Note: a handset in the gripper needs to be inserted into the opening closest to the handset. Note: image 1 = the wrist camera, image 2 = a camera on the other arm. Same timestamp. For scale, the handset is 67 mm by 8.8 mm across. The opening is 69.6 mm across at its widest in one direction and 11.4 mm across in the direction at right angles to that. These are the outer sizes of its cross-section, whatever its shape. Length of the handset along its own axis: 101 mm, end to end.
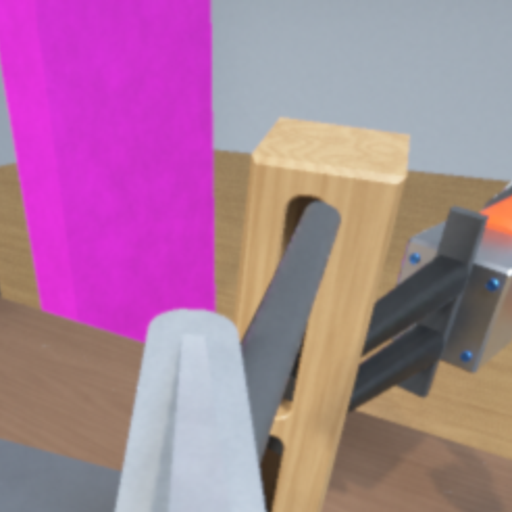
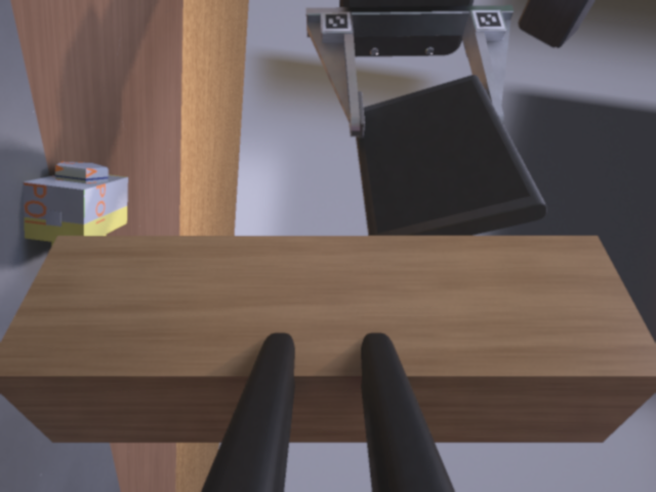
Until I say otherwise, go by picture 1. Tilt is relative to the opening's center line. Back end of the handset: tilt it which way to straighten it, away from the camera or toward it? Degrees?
Toward the camera, 2°
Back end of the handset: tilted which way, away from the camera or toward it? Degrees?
Away from the camera, 2°
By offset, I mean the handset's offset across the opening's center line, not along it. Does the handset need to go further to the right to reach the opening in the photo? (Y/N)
Y
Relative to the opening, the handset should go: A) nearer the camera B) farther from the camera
B
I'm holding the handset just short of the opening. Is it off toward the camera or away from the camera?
It's off toward the camera.
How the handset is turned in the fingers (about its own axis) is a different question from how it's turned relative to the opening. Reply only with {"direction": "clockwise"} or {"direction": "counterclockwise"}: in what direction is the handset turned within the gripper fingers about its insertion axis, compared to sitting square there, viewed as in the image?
{"direction": "clockwise"}
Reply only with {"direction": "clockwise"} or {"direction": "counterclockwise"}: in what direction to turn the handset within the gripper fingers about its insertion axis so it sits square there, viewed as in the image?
{"direction": "counterclockwise"}
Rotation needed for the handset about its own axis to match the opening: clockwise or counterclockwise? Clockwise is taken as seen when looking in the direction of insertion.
counterclockwise
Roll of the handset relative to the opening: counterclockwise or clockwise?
clockwise
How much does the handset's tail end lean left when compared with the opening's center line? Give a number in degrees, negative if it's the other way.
+1
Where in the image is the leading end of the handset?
(267,324)
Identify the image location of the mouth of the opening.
(288,319)
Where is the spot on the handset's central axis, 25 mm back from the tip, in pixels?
(246,373)
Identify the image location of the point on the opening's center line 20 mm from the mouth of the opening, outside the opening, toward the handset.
(277,350)
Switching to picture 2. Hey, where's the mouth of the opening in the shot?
(441,280)
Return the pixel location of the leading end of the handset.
(455,232)
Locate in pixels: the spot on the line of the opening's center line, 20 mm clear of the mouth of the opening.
(433,238)
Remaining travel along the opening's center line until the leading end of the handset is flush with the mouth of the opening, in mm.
26.2 mm
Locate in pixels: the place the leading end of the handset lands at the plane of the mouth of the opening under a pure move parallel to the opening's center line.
(469,286)
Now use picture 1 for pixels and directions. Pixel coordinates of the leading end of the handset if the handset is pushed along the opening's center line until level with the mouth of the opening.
(283,285)
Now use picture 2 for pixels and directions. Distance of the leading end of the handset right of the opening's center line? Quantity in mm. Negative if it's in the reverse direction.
+8.6
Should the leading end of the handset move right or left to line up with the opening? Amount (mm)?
left, 8.6 mm
